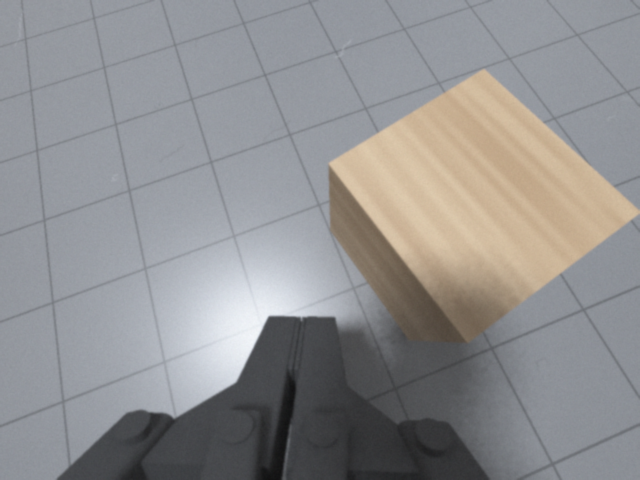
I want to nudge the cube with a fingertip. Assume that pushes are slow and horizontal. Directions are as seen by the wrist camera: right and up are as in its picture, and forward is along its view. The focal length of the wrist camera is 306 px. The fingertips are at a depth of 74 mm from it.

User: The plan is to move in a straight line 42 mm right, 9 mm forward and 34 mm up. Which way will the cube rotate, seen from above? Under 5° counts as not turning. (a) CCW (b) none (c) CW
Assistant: b

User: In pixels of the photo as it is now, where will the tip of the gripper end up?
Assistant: [459, 203]
